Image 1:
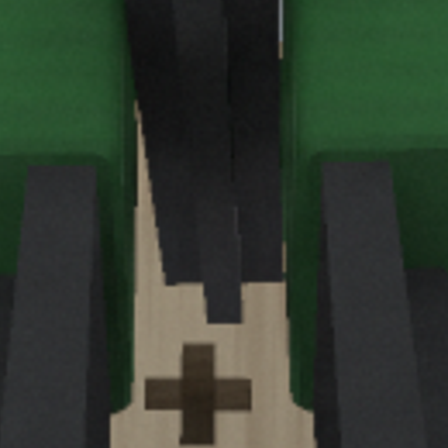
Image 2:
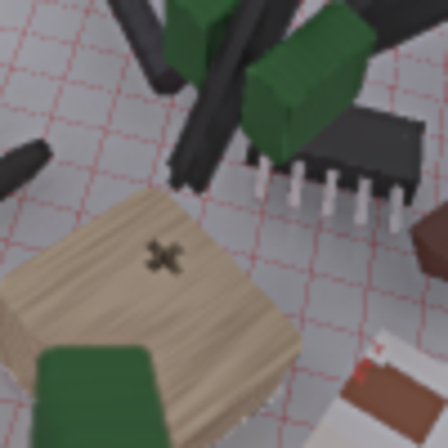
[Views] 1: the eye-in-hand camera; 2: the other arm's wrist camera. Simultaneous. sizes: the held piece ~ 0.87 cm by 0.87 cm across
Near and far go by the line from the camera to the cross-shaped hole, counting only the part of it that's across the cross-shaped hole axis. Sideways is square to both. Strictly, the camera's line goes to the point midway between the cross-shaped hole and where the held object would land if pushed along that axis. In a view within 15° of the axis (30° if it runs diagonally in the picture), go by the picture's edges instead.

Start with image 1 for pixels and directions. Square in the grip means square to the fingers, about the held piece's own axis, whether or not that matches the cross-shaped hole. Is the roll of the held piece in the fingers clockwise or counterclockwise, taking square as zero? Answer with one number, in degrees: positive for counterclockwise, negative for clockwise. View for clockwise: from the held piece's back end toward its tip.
0
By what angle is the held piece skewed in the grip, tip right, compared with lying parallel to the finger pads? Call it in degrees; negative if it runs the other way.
2
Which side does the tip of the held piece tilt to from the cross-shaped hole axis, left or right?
Right
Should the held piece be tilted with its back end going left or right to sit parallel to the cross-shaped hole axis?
Right
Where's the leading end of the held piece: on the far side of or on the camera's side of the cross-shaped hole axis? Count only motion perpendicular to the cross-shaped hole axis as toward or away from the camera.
Far side
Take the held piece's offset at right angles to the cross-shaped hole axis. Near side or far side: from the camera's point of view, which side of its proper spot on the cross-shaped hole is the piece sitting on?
Far side
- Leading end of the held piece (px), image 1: (223, 268)
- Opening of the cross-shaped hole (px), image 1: (198, 394)
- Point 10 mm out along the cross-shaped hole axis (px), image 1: (198, 354)
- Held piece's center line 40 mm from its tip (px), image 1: (202, 12)
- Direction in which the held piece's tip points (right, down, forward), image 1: [0.04, 0.49, 0.87]
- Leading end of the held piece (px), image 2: (186, 177)
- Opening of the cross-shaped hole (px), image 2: (164, 257)
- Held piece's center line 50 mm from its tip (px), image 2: (268, 5)
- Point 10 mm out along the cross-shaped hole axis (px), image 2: (176, 230)
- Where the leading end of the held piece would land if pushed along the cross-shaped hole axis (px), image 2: (154, 253)
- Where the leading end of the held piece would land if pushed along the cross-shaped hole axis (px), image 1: (219, 382)
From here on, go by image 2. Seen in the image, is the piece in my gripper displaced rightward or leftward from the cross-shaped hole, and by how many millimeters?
Leftward, 2 mm
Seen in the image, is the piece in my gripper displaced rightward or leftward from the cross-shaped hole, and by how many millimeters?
Leftward, 2 mm
